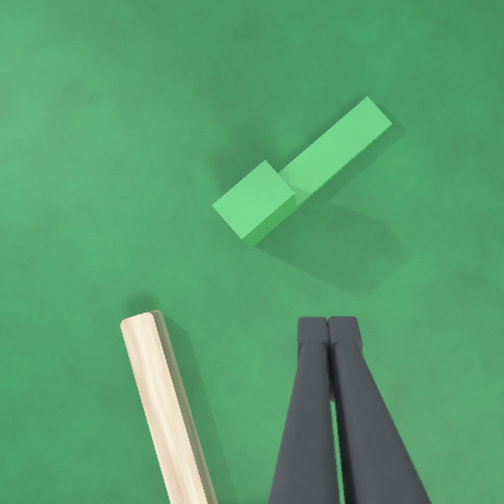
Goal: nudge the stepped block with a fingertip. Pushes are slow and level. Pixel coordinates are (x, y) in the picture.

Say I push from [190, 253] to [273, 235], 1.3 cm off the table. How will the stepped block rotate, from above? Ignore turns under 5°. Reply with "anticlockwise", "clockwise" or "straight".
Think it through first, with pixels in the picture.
In the picture, it goes mostly right.
The center of mass is at [279, 192].
The push's line passes below the center of mass.
Pushing right, below the center of mass, turns it counterclockwise.
Answer: anticlockwise
